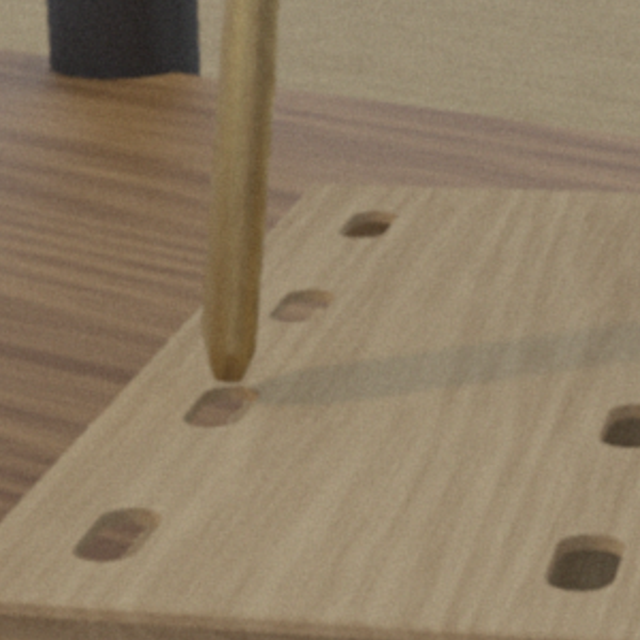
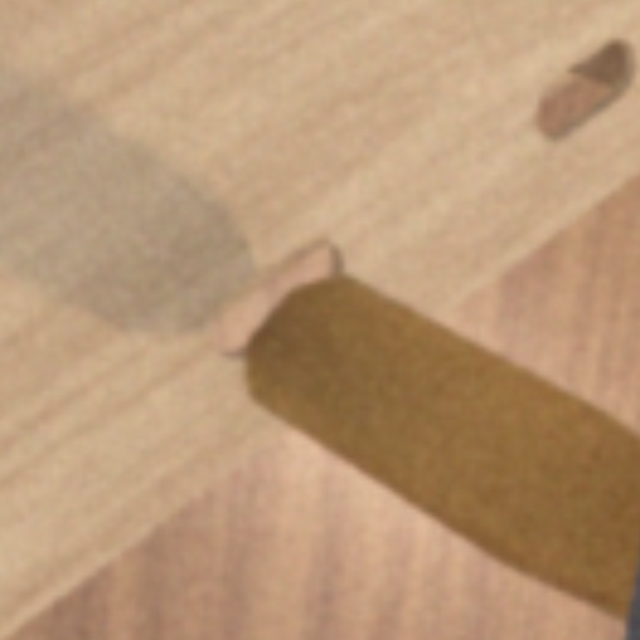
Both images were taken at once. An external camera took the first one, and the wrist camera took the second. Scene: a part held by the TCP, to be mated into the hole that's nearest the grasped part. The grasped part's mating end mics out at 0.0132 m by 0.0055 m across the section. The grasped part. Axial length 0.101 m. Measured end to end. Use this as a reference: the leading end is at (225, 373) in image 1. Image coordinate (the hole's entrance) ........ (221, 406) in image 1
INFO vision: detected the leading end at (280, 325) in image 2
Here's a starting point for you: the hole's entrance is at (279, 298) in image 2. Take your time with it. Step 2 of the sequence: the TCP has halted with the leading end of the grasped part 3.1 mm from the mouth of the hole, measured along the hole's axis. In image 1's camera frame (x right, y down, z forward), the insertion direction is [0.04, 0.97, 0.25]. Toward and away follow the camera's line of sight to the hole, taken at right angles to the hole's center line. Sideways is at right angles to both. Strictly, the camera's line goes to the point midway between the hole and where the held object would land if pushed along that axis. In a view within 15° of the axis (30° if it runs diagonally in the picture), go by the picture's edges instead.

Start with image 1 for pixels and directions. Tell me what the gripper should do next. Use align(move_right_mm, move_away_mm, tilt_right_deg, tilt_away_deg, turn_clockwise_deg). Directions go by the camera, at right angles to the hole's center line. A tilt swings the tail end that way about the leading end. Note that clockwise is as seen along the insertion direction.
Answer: align(-0.7, -2.2, -6, -3, 21)
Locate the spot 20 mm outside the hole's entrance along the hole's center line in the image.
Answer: (213, 235)
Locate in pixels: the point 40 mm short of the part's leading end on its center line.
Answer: (250, 24)
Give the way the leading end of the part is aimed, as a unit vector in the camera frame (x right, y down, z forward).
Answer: [-0.07, 0.98, 0.20]
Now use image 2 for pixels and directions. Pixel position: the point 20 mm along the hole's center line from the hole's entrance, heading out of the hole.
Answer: (432, 382)
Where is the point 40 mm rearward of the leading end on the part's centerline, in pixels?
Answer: (580, 502)
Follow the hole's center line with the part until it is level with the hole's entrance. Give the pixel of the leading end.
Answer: (257, 312)
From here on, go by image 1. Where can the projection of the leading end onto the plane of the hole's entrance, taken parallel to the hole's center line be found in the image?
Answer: (227, 399)
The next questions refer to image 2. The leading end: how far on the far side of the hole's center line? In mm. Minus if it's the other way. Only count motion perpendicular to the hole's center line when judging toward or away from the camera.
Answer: -1.3
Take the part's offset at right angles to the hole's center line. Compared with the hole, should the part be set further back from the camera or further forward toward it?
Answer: Further back
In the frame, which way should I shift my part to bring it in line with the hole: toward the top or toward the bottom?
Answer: top
